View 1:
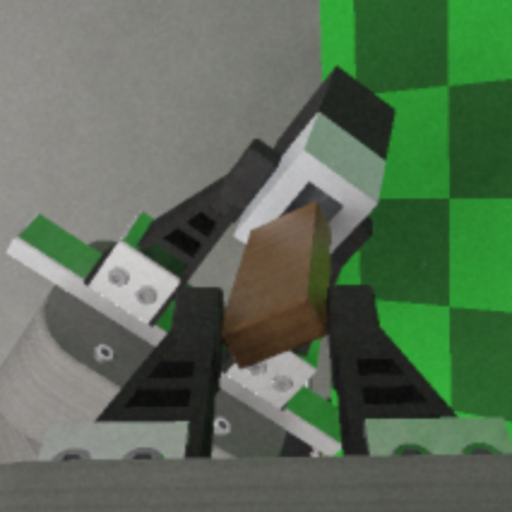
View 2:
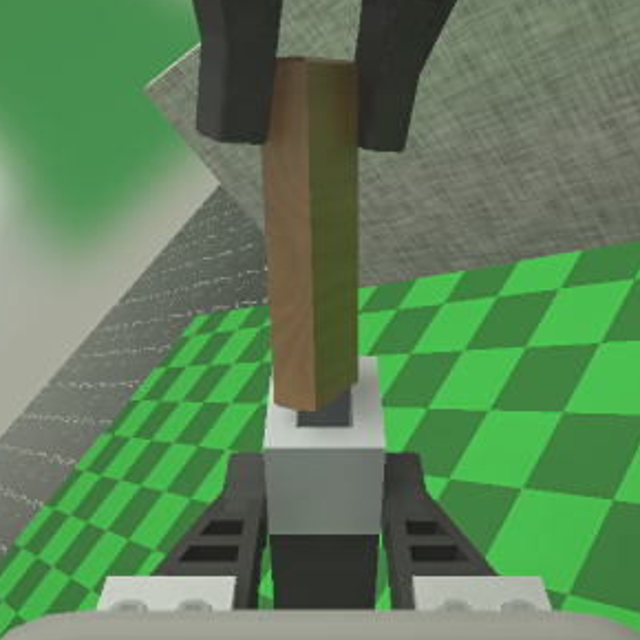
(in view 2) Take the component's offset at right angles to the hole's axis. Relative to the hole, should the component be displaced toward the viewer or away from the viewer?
Away from the viewer
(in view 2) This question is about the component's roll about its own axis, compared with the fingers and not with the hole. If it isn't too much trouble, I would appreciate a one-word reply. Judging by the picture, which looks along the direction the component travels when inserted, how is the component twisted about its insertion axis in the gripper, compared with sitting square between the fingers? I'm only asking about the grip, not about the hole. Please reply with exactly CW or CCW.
CCW
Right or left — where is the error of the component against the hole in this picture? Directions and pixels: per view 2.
Left
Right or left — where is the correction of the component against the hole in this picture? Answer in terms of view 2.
Right
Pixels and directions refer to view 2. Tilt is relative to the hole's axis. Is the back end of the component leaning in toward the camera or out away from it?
away
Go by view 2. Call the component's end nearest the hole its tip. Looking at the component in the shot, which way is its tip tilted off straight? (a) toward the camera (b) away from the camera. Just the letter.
a
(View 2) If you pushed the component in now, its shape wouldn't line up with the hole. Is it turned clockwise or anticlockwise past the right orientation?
It's turned clockwise past it.
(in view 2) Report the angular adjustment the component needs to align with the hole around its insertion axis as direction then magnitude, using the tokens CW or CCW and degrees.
CCW 27.6
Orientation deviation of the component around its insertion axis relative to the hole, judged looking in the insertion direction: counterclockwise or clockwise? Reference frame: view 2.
clockwise
